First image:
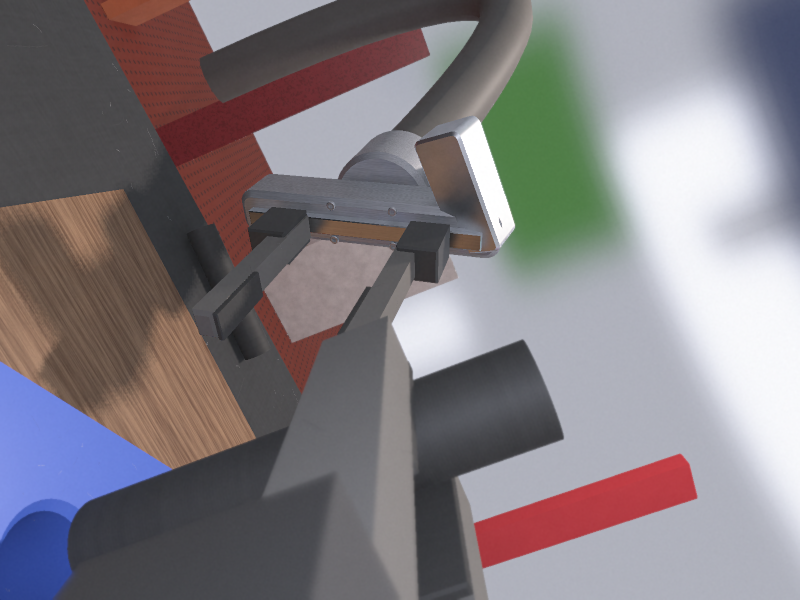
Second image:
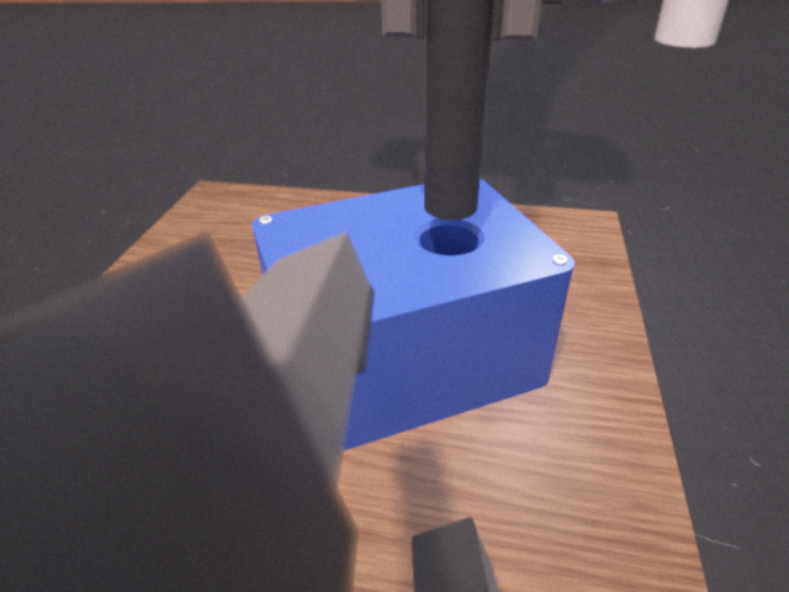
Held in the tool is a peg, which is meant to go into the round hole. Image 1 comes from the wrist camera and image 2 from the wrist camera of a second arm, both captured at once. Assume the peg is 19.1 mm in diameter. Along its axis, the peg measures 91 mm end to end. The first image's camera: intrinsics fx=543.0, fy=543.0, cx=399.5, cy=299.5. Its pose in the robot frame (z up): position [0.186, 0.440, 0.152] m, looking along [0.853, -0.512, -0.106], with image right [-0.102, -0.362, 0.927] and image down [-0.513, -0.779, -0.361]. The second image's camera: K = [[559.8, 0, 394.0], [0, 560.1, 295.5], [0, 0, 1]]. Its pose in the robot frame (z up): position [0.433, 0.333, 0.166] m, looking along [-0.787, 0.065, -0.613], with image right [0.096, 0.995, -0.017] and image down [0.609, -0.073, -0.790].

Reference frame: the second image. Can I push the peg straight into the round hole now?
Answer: Yes. It's lined up and straight, so guide it straight in.
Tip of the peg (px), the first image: (105, 545)
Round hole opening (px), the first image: (53, 563)
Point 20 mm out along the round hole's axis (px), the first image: (140, 532)
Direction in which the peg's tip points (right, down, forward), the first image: [-0.93, 0.36, 0.11]
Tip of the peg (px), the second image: (450, 206)
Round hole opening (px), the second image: (449, 236)
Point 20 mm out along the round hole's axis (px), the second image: (451, 186)
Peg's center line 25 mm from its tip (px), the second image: (454, 138)
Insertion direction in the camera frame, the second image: [0.02, 0.79, 0.61]
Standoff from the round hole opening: 12.1 mm
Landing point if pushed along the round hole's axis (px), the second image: (449, 235)
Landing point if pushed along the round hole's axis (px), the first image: (53, 564)
